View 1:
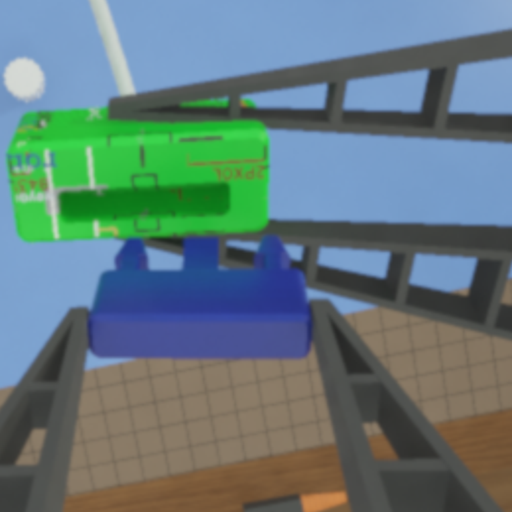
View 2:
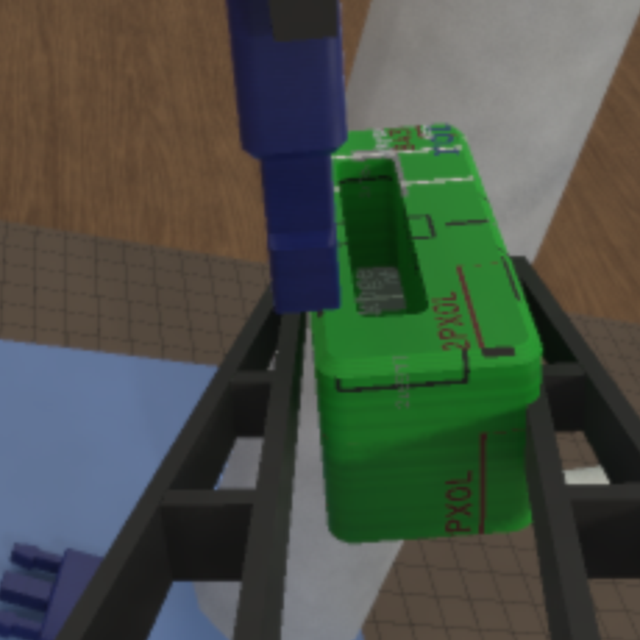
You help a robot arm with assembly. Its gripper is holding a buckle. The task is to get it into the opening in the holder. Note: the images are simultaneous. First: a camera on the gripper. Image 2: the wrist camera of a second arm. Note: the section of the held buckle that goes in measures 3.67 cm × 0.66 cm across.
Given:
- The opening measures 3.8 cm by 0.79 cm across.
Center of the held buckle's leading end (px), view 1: (201, 250)
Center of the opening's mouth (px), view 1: (143, 202)
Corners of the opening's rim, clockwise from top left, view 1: (56, 190), (230, 181), (230, 214), (60, 223)
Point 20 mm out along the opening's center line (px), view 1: (143, 241)
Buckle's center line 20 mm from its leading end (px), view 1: (199, 294)
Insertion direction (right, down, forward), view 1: [0.03, -0.51, 0.86]
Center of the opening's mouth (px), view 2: (377, 228)
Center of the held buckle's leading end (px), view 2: (302, 238)
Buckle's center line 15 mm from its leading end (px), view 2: (292, 108)
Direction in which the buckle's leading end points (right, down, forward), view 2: [0.08, 0.88, 0.47]
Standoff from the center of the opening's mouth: 6.6 mm
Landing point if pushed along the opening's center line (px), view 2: (306, 288)
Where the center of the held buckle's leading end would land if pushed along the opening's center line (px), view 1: (200, 237)
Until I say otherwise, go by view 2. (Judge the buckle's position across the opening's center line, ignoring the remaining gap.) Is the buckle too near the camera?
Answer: Yes
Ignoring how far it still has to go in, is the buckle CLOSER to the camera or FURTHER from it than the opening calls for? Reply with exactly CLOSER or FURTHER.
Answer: CLOSER
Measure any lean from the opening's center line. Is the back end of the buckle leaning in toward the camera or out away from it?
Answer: away
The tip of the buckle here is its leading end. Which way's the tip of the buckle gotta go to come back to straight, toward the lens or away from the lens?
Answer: Away
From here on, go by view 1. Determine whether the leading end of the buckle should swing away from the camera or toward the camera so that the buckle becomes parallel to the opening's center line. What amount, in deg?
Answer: 0°
